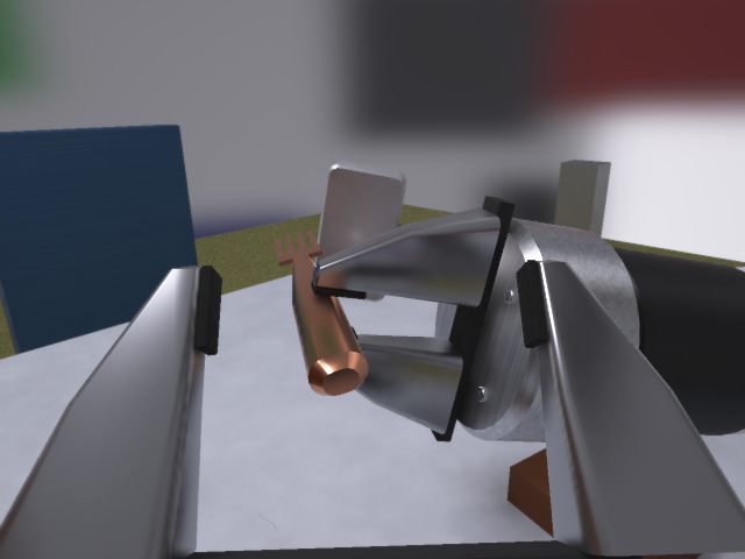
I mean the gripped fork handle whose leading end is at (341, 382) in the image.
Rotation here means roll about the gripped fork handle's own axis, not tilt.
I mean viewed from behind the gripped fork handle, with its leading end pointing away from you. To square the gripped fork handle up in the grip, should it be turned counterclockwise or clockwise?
counterclockwise
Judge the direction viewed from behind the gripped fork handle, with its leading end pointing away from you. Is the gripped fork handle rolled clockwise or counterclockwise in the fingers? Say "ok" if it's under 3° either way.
clockwise
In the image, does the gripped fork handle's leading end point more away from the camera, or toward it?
toward
